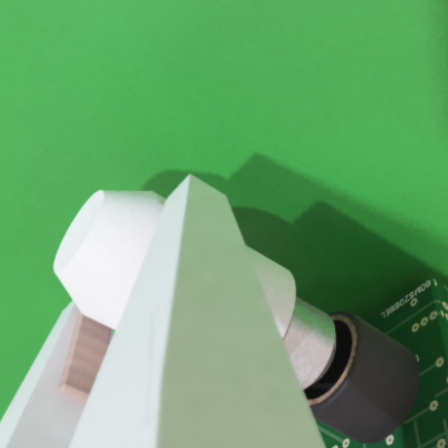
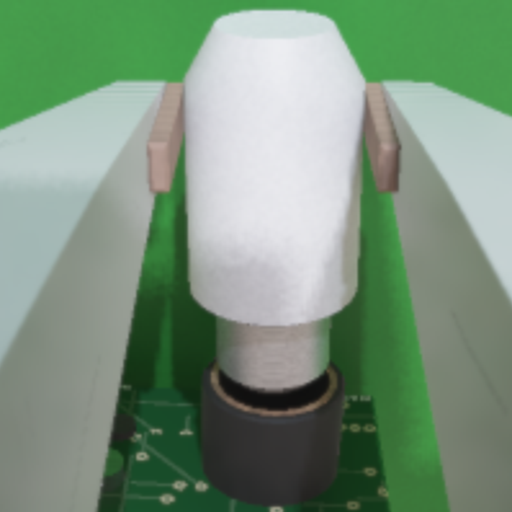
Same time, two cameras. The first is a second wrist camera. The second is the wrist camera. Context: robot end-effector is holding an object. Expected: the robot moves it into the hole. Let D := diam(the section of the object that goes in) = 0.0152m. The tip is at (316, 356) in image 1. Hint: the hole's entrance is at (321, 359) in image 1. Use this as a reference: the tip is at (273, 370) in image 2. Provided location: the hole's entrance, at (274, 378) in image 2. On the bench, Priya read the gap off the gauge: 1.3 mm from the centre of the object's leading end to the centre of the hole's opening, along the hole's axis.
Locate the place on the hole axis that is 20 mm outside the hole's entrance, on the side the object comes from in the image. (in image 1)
(236, 309)

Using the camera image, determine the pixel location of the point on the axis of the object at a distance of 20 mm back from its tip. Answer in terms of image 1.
(227, 309)

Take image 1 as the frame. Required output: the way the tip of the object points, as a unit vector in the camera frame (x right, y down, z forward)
[0.77, 0.48, 0.41]

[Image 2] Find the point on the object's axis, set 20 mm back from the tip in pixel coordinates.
(273, 241)

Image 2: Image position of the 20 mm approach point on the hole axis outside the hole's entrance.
(280, 249)

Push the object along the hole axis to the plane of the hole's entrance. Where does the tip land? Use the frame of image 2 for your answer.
(272, 378)

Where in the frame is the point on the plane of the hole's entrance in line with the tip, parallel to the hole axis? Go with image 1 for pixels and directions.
(321, 359)

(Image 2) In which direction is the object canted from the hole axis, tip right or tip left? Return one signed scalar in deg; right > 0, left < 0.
2

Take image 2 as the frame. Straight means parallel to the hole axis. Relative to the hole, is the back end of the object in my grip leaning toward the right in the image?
No

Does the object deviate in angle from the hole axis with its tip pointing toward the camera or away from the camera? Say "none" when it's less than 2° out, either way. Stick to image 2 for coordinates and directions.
none

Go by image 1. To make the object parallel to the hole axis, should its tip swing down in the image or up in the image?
down

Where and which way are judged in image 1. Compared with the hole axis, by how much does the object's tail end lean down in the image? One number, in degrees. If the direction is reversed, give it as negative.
2
